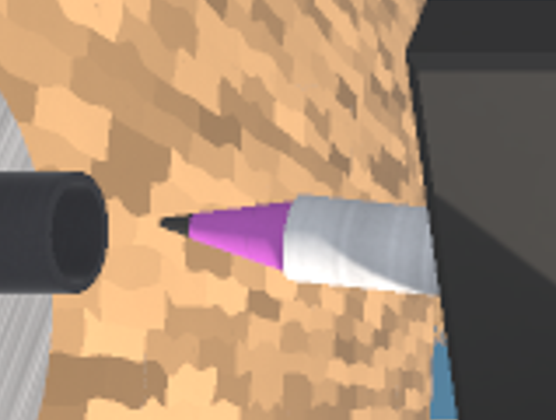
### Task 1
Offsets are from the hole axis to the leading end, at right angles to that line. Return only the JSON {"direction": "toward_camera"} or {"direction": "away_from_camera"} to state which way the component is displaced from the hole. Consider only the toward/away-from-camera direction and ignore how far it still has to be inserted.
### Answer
{"direction": "away_from_camera"}
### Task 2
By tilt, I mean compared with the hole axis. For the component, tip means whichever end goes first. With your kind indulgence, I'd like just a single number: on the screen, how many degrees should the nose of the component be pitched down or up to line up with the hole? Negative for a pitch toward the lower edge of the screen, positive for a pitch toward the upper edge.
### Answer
-6.2°
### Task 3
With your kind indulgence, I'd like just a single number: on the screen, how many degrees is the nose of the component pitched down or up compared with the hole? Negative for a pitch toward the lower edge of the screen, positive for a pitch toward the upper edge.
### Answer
+6.2°
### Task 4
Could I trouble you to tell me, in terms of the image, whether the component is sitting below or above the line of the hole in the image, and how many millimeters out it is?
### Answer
Above, 1.2 mm
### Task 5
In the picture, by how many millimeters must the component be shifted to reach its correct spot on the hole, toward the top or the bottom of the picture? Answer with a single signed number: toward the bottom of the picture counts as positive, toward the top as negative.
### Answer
+1.2 mm
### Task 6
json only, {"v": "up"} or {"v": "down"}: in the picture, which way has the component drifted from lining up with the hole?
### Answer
{"v": "up"}
